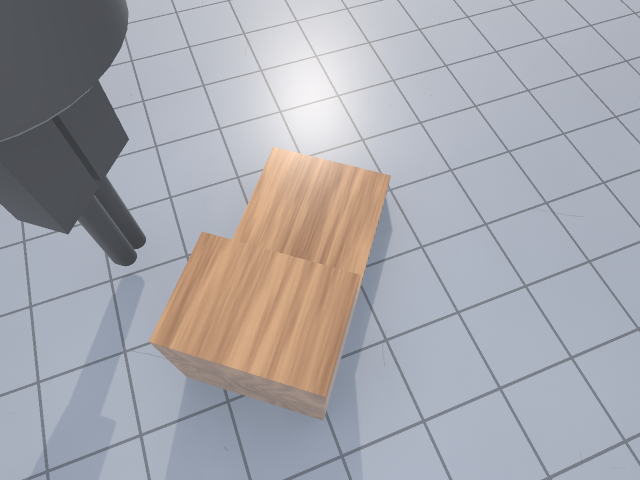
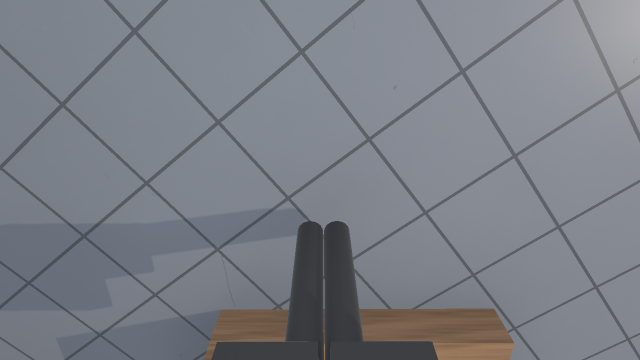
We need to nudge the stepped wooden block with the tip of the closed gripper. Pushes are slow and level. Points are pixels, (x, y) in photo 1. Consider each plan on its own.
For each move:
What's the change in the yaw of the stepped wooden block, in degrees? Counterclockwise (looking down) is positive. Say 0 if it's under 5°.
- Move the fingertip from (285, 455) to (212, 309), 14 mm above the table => -24
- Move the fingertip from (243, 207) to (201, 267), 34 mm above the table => 18
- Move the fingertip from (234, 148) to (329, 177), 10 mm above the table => -24
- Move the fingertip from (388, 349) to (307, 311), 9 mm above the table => 0
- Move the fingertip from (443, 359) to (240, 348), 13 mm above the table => -36
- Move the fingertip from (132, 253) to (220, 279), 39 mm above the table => 7
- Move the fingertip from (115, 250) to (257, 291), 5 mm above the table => 0
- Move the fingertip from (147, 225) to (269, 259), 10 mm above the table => -13
